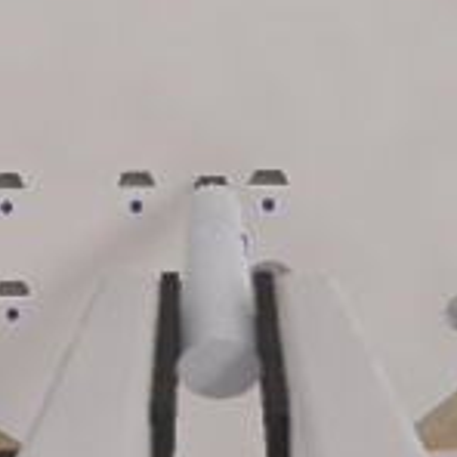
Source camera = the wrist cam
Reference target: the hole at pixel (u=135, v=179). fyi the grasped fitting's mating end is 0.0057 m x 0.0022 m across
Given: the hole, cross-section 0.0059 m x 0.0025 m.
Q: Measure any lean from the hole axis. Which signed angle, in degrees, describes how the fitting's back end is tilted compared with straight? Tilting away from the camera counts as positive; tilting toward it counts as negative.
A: -5°
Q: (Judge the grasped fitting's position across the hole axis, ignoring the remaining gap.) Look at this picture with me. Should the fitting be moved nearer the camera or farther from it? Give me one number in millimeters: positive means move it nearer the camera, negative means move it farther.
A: -1.6 mm
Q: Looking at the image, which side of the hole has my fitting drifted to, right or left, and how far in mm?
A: Right, 11.7 mm
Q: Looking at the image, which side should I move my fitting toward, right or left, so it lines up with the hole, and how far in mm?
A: Left, 11.7 mm
